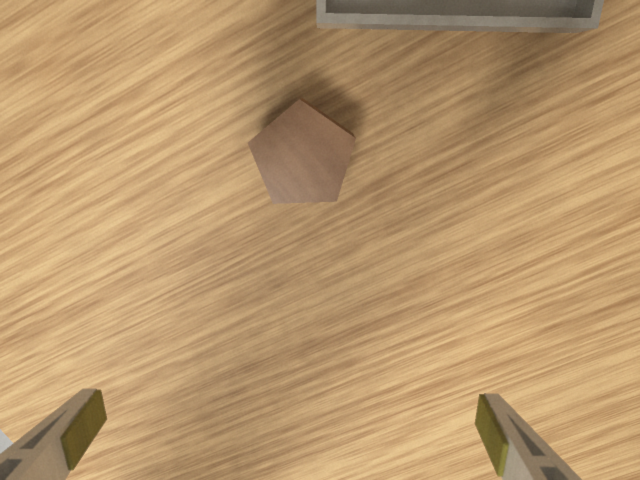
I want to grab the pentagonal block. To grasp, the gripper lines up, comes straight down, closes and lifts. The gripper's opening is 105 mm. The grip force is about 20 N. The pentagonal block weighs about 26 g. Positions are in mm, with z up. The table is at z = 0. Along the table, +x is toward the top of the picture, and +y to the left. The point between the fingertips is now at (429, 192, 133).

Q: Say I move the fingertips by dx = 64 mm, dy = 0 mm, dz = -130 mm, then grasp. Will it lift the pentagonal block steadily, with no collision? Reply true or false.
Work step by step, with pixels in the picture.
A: Open fingertips: (205, 128) and (408, 129)
Their height above the table: 3 mm
Way in: clear.
The fingers overlap it by 22 mm from their tips.
Width at the pads: 50 mm
Once gripped, the pads press on it head-on.
Weight: about 26 g
Center of mass: (303, 154), 12 mm horizontally from the middle of where it's gripped
The pads can hold that.
Answer: true
